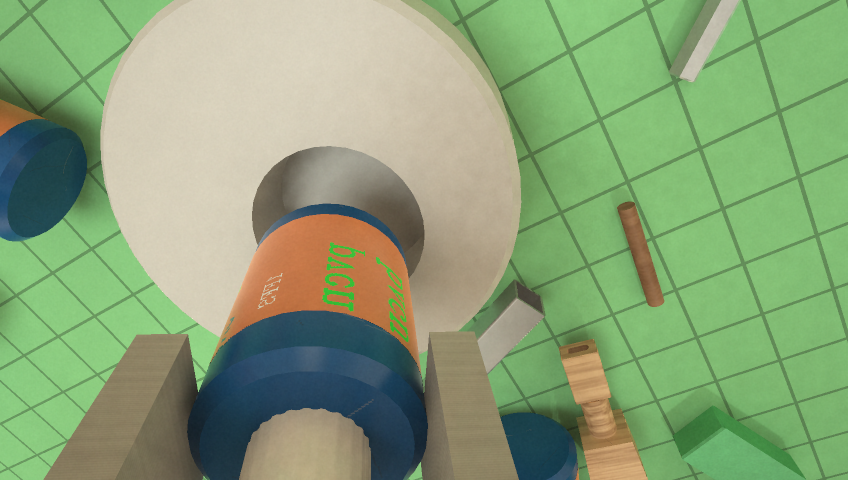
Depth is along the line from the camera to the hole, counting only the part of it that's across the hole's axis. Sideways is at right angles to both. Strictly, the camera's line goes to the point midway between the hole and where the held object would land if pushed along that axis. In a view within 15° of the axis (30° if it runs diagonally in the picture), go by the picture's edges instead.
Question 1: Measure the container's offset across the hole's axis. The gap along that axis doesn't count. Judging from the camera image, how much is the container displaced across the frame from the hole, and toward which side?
3 mm toward the right
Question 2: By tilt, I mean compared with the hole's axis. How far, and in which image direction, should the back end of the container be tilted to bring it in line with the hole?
10° to the left
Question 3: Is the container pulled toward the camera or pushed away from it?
pushed
